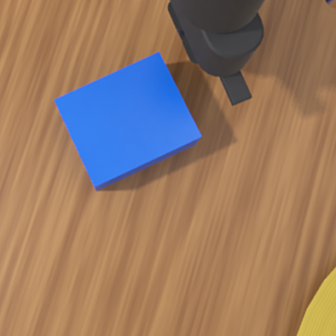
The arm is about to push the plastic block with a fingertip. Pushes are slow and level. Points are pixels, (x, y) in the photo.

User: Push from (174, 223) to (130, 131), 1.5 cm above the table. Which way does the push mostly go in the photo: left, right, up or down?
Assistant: up

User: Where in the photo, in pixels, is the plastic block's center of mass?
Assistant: (126, 123)

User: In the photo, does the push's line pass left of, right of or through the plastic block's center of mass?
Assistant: Through it

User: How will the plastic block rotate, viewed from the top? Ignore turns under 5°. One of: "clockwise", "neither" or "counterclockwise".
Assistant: neither
